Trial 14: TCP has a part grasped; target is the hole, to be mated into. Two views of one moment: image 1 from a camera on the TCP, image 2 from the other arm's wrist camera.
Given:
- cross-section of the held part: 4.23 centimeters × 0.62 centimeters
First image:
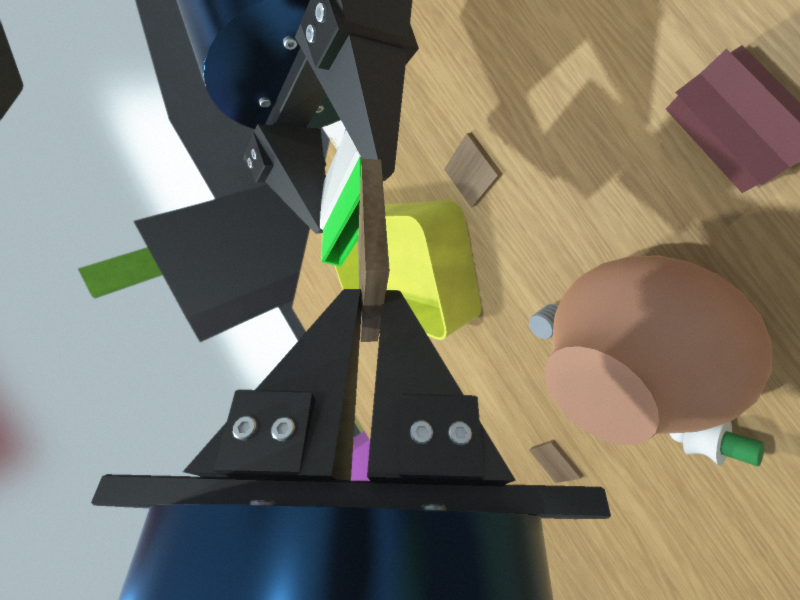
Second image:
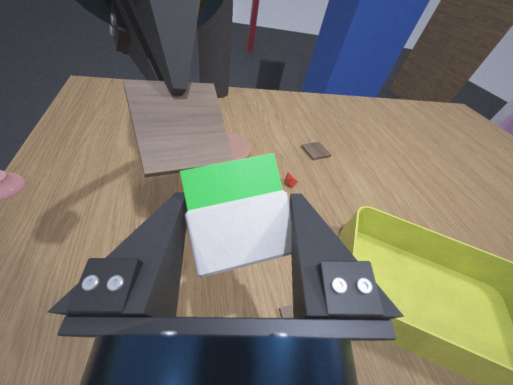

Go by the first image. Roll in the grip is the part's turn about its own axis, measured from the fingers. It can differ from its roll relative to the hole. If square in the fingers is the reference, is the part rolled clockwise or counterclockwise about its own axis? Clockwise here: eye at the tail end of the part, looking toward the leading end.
Clockwise
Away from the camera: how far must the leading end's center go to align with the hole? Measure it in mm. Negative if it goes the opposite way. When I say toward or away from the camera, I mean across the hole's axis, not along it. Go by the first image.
15.9
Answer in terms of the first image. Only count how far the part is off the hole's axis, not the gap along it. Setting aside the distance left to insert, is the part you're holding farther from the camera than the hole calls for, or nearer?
Nearer
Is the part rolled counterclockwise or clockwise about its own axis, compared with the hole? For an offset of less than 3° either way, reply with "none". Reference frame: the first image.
Counterclockwise
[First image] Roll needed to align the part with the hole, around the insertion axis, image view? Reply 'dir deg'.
cw 20.7
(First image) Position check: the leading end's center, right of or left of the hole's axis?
Right
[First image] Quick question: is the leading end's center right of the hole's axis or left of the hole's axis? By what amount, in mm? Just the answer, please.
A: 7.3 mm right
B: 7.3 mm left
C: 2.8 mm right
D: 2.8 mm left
A
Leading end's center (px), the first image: [368, 208]
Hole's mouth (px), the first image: [349, 234]
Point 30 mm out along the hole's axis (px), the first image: [348, 298]
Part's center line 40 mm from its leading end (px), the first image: [372, 300]
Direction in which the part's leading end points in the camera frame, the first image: [-0.08, -0.86, 0.51]
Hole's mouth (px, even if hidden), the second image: [228, 164]
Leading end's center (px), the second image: [192, 169]
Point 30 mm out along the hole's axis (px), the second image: [215, 106]
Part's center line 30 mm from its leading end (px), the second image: [178, 111]
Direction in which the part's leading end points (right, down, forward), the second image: [0.26, 0.96, -0.07]
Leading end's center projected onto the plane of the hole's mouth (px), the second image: [192, 171]
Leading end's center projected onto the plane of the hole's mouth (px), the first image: [367, 206]
